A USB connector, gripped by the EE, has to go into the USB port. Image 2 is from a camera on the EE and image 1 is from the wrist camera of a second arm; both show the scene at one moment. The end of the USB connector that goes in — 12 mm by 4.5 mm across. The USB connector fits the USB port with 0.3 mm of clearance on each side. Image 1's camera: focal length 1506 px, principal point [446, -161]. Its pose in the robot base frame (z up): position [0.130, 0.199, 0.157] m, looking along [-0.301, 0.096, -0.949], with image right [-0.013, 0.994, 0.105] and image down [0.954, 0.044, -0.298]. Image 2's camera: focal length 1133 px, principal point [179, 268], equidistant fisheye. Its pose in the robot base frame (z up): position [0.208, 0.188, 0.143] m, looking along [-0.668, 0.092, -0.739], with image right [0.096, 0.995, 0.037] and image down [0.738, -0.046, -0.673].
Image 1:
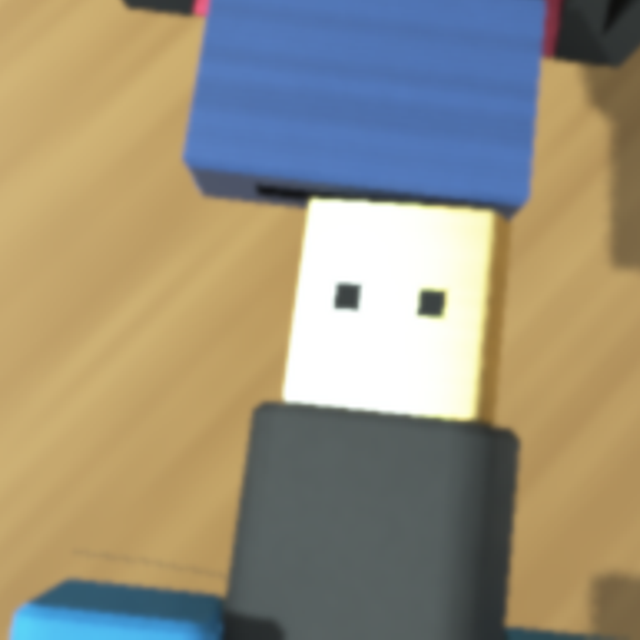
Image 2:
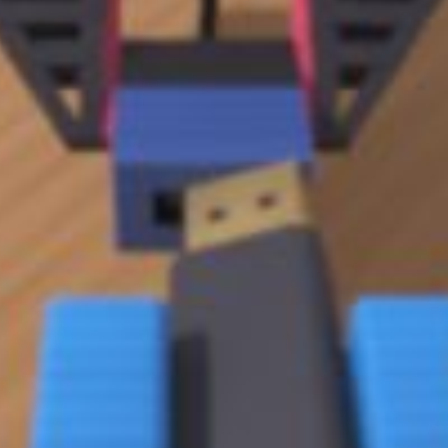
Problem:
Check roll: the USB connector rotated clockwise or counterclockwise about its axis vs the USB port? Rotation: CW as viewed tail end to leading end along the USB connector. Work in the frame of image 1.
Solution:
counterclockwise
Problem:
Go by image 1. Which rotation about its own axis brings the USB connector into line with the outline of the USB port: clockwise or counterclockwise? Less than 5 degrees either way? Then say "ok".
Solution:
clockwise
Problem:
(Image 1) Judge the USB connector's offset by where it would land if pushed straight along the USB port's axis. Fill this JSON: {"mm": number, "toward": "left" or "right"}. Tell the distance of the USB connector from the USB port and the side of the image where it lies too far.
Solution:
{"mm": 3.7, "toward": "right"}
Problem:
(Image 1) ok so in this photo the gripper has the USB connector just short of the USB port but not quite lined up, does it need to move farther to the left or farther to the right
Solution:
farther to the left
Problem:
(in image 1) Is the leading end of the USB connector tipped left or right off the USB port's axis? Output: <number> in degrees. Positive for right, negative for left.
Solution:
0
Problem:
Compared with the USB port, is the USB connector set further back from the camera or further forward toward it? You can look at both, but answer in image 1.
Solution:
Further forward
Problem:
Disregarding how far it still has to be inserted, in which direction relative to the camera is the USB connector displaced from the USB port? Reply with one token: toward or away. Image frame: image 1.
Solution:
toward
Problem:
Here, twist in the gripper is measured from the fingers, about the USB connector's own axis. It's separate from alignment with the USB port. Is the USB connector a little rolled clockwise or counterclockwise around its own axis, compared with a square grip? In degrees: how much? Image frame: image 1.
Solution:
counterclockwise, 20 degrees
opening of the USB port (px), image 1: [353, 201]
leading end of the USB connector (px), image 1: [411, 208]
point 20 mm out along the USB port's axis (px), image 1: [310, 543]
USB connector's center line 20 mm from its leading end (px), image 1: [371, 564]
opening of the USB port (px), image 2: [211, 209]
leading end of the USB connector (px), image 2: [246, 188]
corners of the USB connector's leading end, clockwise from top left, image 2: [184, 188], [294, 157], [307, 188], [199, 218]
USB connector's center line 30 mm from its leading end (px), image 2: [260, 413]
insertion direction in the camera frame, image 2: [0.00, -0.69, 0.72]
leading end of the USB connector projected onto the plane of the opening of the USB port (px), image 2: [246, 185]
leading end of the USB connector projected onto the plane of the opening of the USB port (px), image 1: [412, 200]
